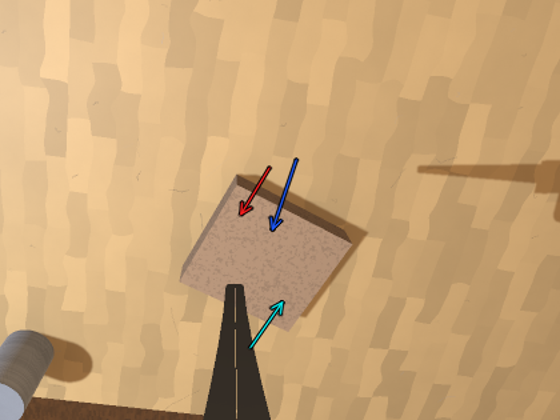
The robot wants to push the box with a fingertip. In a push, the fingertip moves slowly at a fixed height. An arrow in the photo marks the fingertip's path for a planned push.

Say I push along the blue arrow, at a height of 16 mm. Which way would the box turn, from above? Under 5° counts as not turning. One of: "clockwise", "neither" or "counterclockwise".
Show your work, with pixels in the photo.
The push goes from (296, 159) to (272, 229).
In the photo, it goes mostly down.
The center of mass is at (263, 255).
The push's line passes through the center of mass.
Pushing down, through the center of mass, slides it with almost no turn.
Answer: neither
